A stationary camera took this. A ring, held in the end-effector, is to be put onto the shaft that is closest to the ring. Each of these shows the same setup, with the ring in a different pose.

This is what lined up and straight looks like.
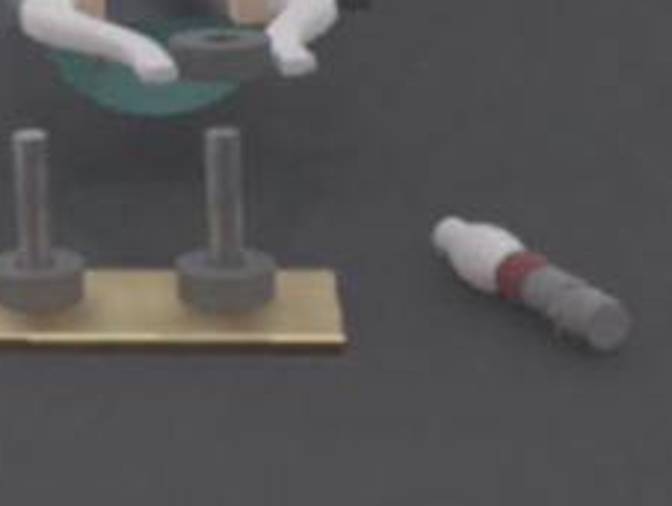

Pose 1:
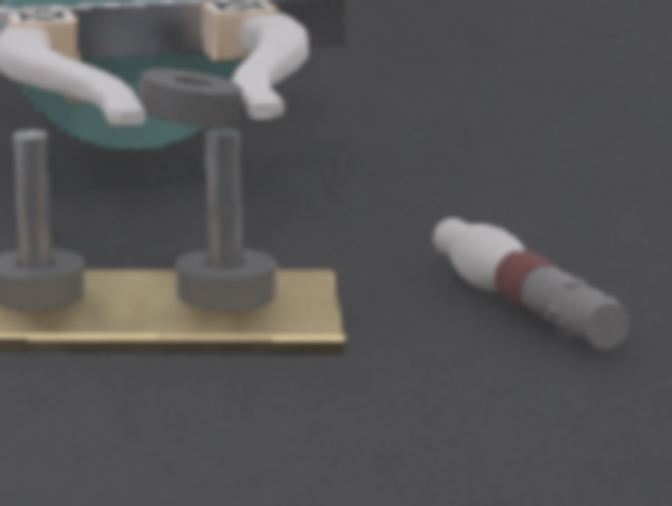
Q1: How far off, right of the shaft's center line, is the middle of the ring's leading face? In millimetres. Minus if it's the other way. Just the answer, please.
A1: -7.7
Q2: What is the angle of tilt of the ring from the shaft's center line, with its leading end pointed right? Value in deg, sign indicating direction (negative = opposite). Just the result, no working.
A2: -10
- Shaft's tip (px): (222, 132)
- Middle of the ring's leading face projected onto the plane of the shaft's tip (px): (188, 134)

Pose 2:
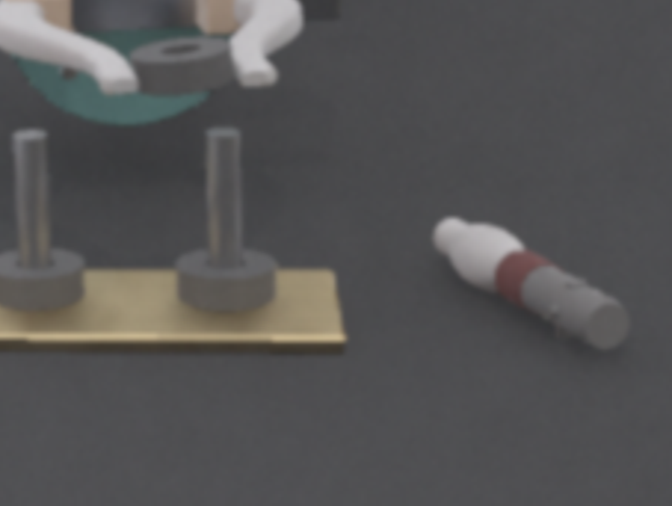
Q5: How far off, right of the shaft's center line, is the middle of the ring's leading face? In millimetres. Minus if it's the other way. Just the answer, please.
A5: -8.2
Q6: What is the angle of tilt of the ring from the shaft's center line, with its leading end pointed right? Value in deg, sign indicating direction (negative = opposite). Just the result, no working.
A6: +5
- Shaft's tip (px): (222, 132)
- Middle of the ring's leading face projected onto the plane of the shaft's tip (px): (185, 134)

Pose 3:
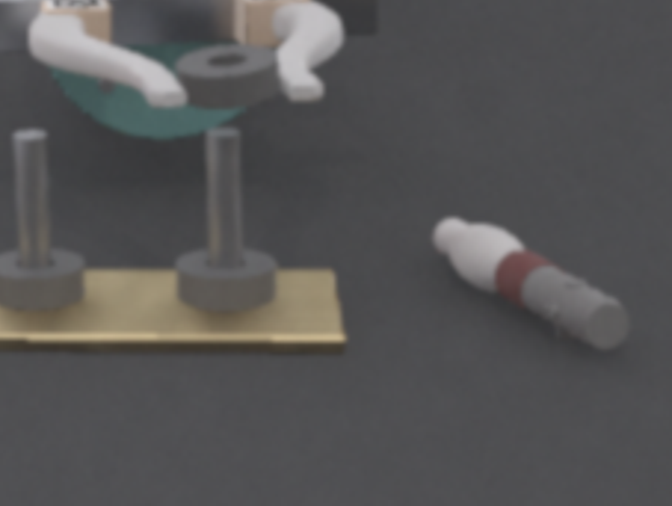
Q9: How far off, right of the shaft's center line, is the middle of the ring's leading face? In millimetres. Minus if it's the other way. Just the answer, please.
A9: +1.9
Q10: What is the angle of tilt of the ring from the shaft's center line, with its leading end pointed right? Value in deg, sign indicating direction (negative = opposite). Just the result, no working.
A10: +4
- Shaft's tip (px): (222, 132)
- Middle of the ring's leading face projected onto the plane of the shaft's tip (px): (231, 130)

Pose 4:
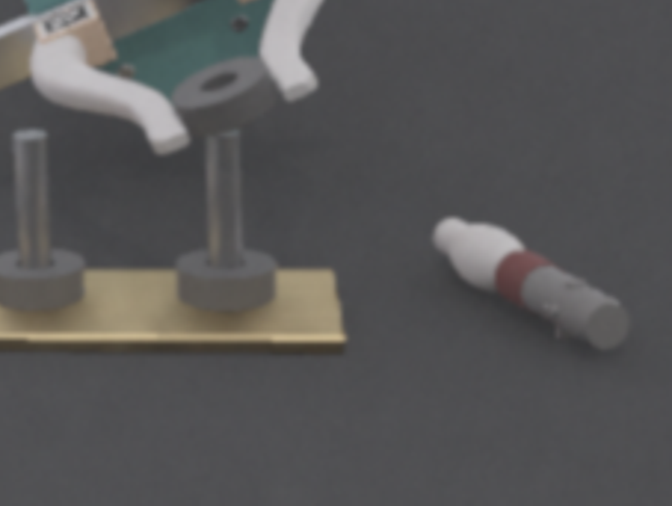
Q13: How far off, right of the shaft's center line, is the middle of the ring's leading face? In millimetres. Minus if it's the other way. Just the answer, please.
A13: +2.0
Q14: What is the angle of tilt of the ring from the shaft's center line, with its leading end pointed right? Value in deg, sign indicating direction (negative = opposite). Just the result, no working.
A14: +20
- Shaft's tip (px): (222, 132)
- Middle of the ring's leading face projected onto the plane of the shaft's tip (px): (231, 130)

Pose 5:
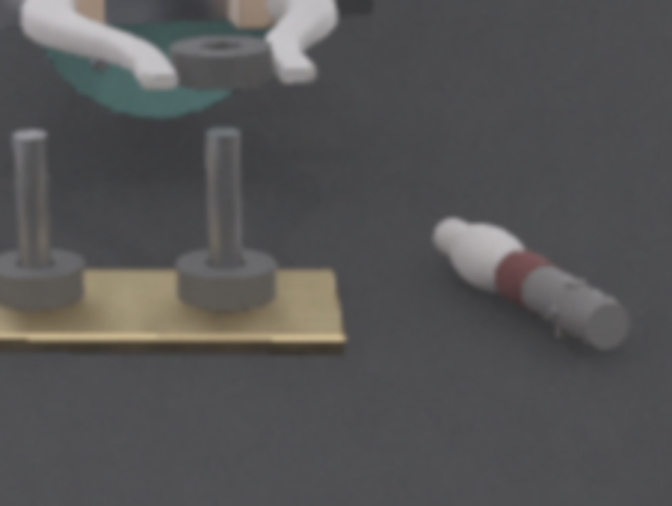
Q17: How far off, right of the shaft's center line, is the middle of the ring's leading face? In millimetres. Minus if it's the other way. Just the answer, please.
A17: +0.1
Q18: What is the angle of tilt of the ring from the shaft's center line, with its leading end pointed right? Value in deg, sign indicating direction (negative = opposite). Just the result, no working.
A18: 0
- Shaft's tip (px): (222, 132)
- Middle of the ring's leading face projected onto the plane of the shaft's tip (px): (223, 132)

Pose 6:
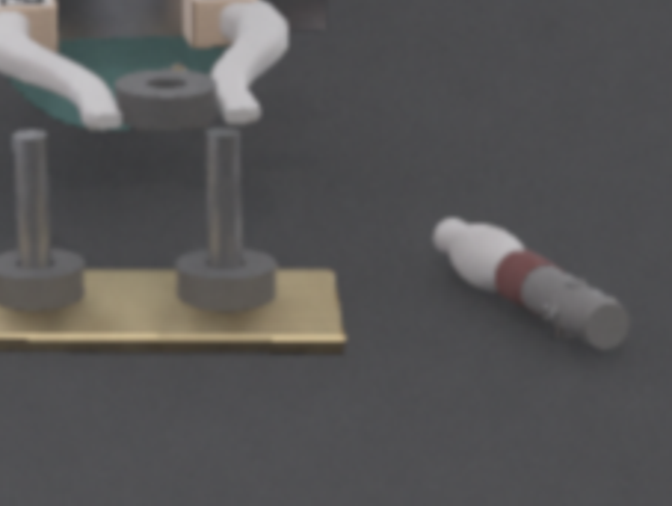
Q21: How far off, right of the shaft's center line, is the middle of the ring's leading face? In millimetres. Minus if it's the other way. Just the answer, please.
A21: -12.3
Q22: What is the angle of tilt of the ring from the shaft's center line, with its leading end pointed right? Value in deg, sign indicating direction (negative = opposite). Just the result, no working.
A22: -1
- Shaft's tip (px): (222, 132)
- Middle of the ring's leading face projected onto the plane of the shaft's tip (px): (167, 137)

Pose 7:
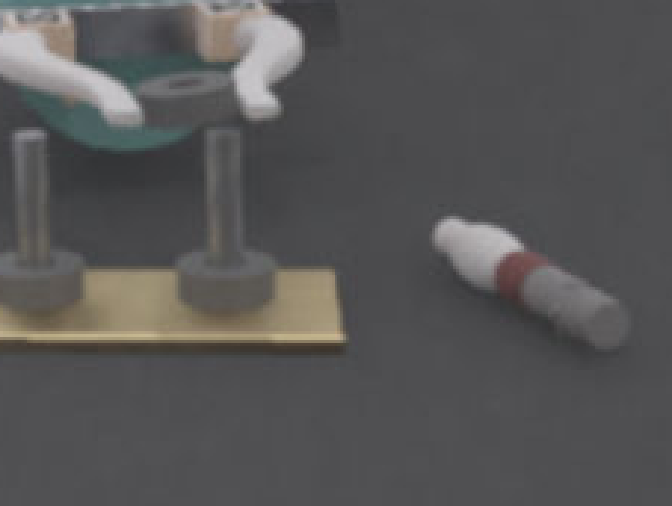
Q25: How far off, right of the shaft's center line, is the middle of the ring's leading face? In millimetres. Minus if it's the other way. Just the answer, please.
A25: -7.3
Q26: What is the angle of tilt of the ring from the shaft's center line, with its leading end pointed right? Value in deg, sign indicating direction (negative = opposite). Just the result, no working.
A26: +5
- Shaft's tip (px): (222, 132)
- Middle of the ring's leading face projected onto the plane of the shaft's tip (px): (189, 131)
